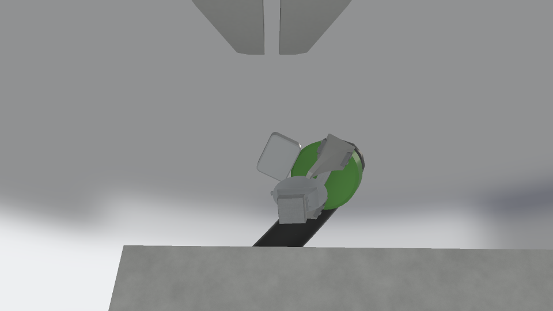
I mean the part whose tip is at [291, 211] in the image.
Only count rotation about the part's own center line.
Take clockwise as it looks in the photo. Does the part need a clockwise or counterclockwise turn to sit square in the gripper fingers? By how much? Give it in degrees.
clockwise, 31°
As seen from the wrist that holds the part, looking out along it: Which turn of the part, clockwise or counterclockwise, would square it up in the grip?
counterclockwise
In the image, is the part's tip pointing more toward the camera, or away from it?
toward
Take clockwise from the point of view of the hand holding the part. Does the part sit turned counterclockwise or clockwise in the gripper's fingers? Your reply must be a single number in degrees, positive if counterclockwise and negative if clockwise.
-31
